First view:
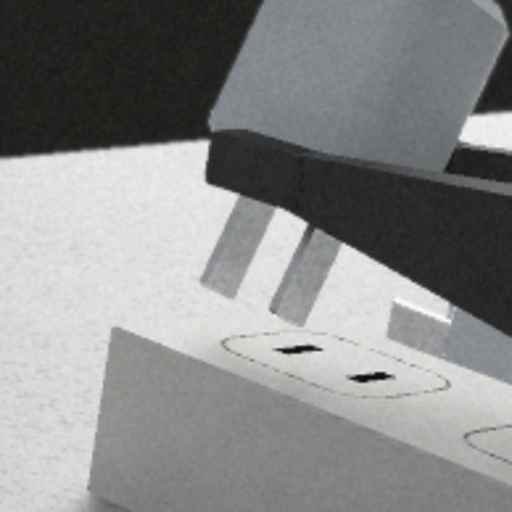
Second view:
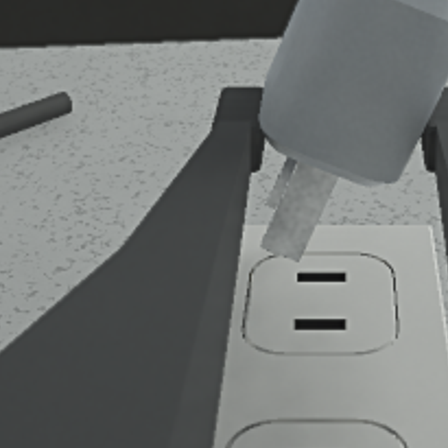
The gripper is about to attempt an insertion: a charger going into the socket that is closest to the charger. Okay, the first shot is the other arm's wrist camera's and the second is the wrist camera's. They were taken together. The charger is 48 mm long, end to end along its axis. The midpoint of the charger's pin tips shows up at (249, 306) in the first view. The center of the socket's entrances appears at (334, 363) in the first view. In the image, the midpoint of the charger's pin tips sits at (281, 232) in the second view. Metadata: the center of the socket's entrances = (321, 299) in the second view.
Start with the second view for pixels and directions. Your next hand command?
Tilt the charger's top 23 degrees left, pivoting on its tip. Shift the charger 5.9 mm right and 10.7 mm toward the camera. Then slide it straight in.
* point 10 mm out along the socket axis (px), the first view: (347, 289)
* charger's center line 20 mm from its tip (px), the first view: (315, 166)
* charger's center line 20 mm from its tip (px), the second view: (331, 123)
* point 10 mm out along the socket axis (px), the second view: (320, 238)
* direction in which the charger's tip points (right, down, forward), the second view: [-0.39, 0.88, 0.26]
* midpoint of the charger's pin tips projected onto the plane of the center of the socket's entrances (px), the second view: (281, 263)
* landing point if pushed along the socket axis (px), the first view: (243, 344)
